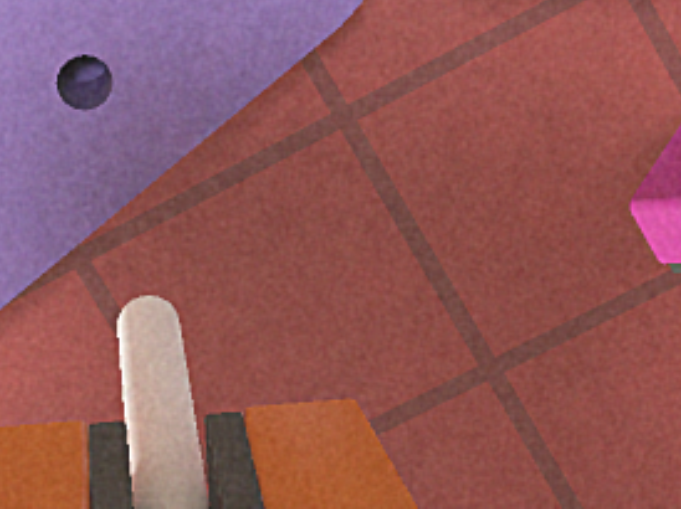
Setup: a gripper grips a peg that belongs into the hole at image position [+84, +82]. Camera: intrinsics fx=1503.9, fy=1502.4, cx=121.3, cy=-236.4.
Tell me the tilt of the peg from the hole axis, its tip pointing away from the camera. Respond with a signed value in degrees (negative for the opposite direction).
-2
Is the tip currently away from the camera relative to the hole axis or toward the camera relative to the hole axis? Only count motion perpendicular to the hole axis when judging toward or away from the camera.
Away
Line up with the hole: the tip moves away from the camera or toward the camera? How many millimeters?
8 mm toward
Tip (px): (148, 325)
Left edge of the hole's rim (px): (56, 85)
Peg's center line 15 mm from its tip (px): (161, 435)
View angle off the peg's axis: 27°
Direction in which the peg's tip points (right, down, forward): [-0.04, -0.11, 0.99]
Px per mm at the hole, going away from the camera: 9.7
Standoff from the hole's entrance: 38 mm
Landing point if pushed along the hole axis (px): (127, 155)
